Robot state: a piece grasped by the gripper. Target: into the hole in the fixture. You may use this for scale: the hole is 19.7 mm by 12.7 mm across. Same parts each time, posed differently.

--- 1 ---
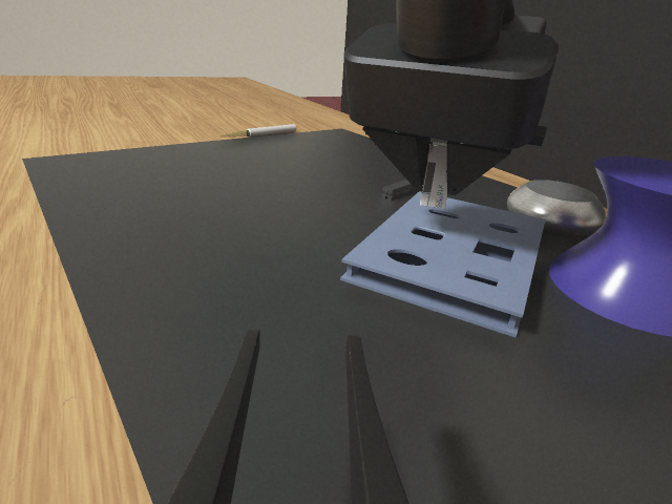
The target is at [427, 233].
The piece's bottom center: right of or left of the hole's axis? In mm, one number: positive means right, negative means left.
-0.3
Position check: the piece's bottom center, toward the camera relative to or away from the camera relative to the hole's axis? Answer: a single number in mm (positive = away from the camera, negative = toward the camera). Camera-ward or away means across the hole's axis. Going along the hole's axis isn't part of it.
0.1
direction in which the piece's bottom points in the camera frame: [-0.07, 0.89, 0.45]

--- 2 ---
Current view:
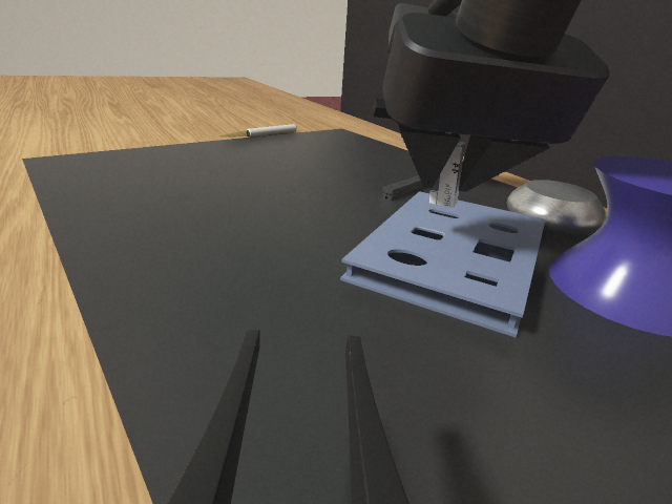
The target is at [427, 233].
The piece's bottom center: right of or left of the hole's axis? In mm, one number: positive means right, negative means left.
5.8
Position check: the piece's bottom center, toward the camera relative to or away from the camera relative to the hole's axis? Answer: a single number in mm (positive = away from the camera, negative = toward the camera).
-1.8
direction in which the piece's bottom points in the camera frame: [0.03, 0.85, 0.52]

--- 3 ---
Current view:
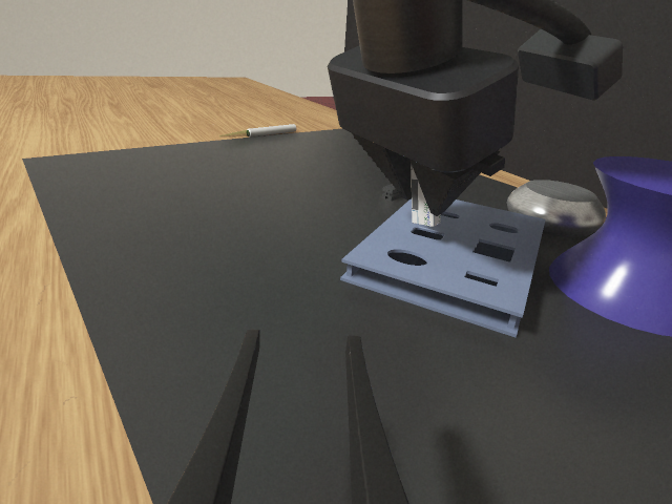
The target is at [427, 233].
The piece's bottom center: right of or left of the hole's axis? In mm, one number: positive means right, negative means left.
-2.2
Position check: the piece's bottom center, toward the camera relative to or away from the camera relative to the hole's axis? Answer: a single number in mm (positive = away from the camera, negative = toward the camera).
-11.9
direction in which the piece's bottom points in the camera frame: [0.09, 0.92, 0.39]

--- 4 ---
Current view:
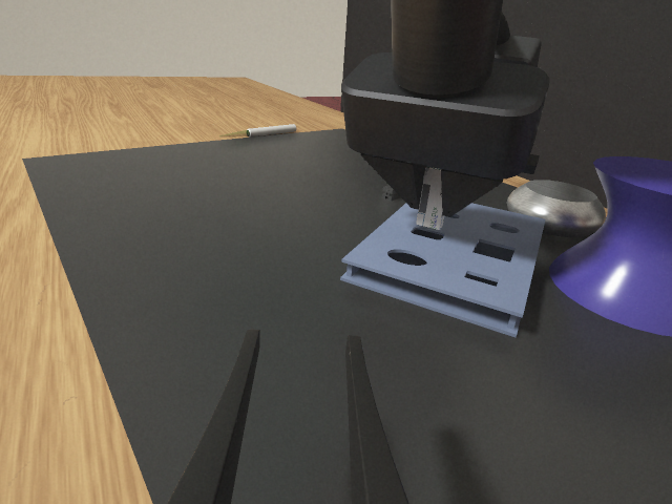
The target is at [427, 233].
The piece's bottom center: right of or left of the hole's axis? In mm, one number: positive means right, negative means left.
0.0
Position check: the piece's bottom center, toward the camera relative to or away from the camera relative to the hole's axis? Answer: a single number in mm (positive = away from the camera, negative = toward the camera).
0.0
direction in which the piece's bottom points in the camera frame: [-0.06, 0.88, 0.46]

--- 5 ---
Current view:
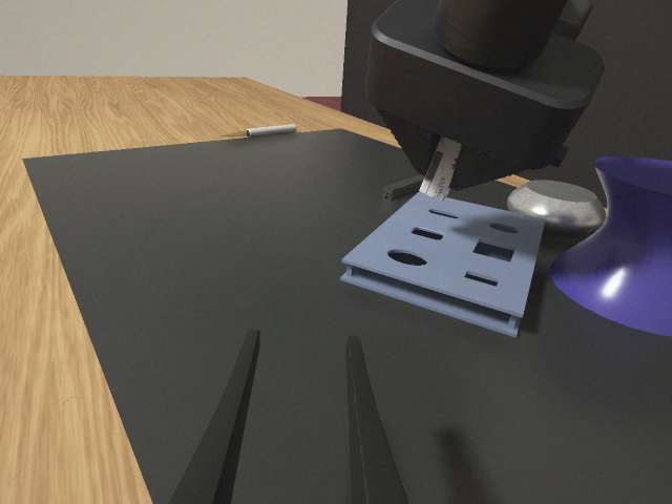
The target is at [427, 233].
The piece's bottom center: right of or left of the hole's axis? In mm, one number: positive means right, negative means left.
-1.3
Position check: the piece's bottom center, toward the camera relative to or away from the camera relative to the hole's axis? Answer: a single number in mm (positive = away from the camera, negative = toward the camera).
-5.6
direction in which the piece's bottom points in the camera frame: [-0.23, 0.76, 0.61]

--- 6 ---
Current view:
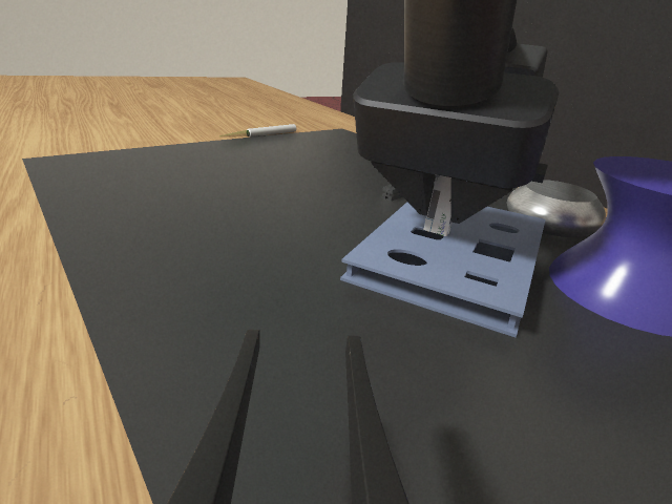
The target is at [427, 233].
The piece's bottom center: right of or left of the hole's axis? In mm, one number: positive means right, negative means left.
5.1
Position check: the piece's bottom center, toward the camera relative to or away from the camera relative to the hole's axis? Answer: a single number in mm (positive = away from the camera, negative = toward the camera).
2.7
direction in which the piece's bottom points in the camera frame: [-0.13, 0.90, 0.41]

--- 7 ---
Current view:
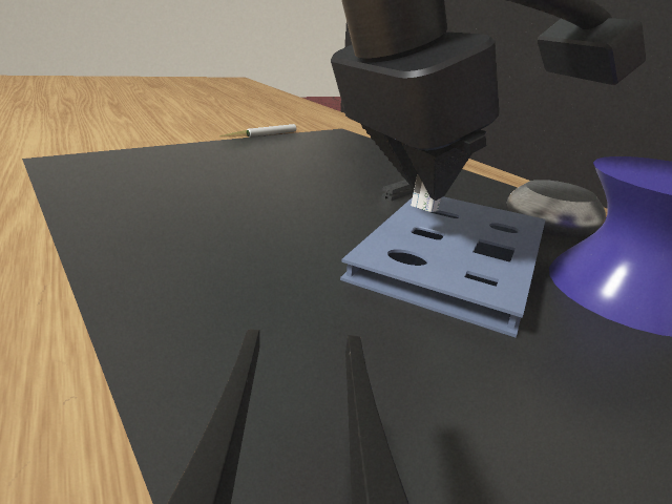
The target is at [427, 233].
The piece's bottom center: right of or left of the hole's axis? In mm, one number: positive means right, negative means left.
-4.8
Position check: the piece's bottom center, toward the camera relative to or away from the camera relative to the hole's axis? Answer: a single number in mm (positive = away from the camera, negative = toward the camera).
-3.1
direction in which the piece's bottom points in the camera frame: [-0.13, 0.94, 0.33]

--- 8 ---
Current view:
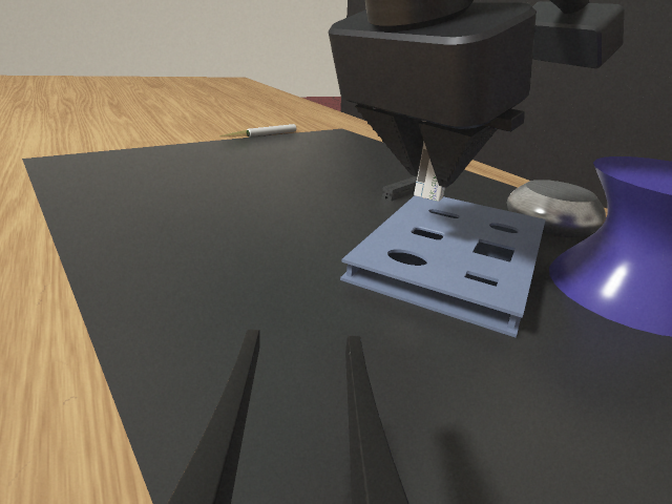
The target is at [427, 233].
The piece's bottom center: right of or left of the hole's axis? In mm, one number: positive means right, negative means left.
-3.6
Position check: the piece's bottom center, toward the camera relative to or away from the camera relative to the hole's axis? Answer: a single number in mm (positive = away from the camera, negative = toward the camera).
-14.4
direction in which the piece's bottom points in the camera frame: [-0.09, 0.89, 0.44]
